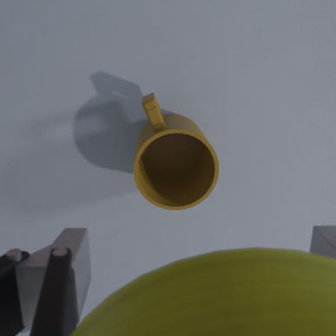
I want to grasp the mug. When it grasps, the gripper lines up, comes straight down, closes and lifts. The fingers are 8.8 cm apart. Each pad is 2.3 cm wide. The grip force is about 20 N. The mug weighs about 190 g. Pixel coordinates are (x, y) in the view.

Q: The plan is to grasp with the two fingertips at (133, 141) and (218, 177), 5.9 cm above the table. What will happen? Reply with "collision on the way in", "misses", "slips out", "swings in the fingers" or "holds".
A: holds
